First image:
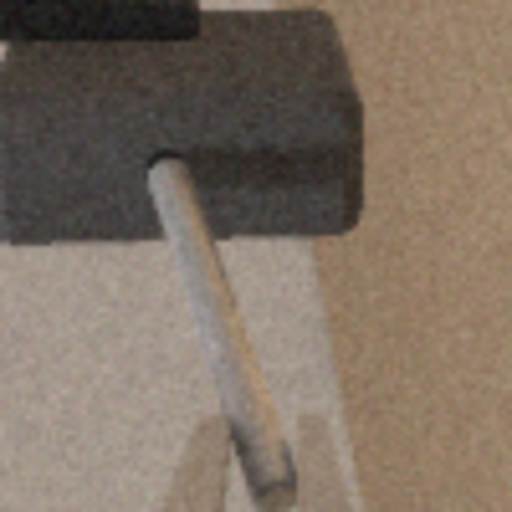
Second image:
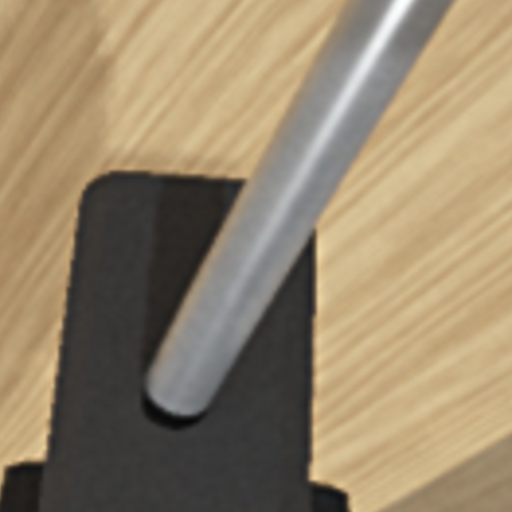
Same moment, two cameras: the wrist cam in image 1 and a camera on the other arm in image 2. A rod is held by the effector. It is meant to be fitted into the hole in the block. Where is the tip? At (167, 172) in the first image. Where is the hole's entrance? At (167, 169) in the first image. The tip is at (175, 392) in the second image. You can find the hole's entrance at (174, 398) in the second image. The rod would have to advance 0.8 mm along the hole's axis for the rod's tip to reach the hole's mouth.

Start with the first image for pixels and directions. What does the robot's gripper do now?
Tilt the rod's rear end 13 degrees left and 16 degrees towards the camera, pivoting on its tip. Then guide it straight in.

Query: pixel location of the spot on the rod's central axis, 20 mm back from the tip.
(209, 296)

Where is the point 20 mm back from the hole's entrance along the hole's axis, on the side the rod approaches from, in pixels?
(164, 247)

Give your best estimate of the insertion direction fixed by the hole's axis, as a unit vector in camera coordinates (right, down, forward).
[-0.07, -0.31, 0.95]

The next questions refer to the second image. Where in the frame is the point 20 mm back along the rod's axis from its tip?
(295, 179)

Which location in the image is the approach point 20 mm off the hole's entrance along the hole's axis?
(186, 224)

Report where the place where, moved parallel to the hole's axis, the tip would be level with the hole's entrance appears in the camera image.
(175, 398)

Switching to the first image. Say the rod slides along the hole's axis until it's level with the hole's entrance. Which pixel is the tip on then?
(167, 169)
